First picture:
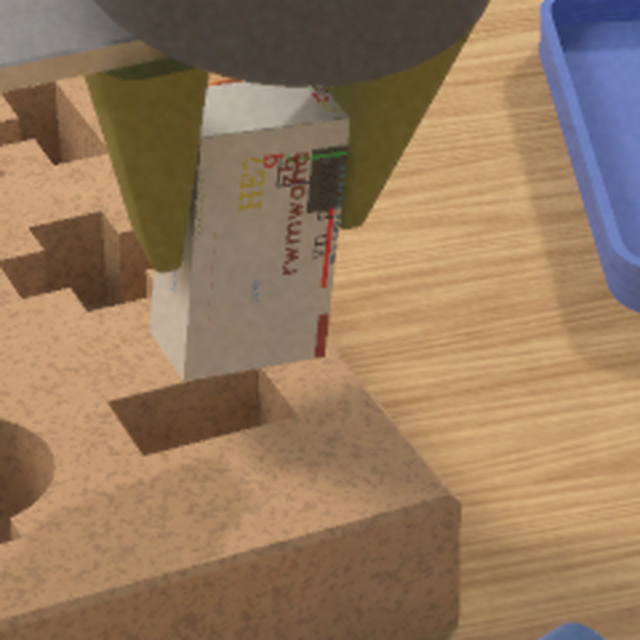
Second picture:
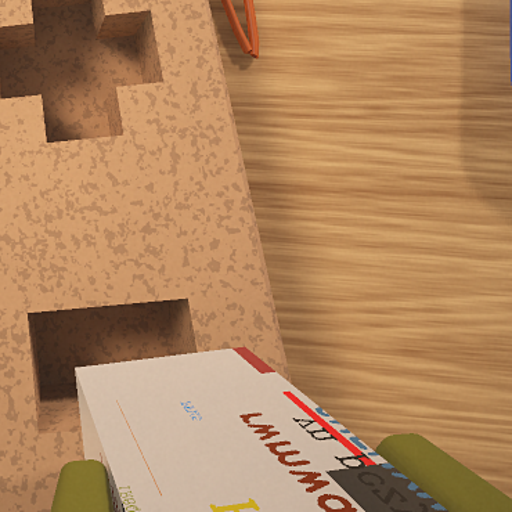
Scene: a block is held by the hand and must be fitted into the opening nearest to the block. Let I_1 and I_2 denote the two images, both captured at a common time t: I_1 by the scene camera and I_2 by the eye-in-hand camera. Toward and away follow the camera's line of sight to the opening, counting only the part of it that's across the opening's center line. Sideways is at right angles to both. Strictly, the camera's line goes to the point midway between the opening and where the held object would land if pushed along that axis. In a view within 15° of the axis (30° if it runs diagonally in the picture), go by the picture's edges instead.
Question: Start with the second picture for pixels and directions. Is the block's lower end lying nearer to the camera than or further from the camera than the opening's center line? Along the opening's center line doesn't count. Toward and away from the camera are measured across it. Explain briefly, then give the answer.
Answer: The second picture: leading end at (169,416), opening at (115,364)
The first picture: leading end at (237,345), opening at (202,408)
Let g be the gap along the axis, d the offset away from the second picture's camera, and s the offset to the right in the second picture
s ≈ 4.9 mm
In the second picture it looks 8.5 mm out along the axis: 0.31 g + 0.95 d - 0.07 s = 8.5
In the first picture it looks 11.1 mm out along the axis: 0.83 g - 0.45 d + 0.34 s = 11.1
Solving: g = 13.9 mm, d = 4.8 mm
So: Further
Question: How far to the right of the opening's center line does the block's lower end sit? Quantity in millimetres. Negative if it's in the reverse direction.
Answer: +4.9
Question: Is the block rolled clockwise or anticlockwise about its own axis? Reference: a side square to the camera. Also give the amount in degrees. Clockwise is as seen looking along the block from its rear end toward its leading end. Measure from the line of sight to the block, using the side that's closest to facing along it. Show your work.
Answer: Across its leading end, its midline runs from (81,428) to (255,405)
Square to the camera, that would run from (97,476) to (236,360)
So it's rolled about 28° clockwise
So: Clockwise, 28°
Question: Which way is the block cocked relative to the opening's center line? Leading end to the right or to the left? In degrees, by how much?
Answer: Left, 4°
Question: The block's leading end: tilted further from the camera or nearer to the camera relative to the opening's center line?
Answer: Nearer
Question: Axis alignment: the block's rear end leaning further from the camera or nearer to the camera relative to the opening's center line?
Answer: Further
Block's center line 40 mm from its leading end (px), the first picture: (254,151)
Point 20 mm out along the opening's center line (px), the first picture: (197,315)
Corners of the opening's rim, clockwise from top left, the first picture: (106,401), (258,363), (298,416), (143,456)
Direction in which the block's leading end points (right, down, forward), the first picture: [-0.10, 0.84, 0.54]
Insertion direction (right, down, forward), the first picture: [0.00, 0.85, 0.53]
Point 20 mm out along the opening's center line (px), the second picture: (132,414)
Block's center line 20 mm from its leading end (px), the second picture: (224,504)
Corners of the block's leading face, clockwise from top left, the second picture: (74,367), (244,346), (266,467), (88,492)
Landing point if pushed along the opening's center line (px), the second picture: (151,381)
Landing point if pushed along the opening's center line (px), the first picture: (239,409)
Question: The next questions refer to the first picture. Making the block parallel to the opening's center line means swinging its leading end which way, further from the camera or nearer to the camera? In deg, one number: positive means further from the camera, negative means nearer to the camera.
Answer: -1
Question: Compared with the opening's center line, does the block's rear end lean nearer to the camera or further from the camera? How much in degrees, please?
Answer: Nearer, 1°
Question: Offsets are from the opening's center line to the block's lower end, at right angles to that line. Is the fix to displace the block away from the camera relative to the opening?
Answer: Yes
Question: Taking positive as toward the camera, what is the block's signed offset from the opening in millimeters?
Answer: +0.7 mm
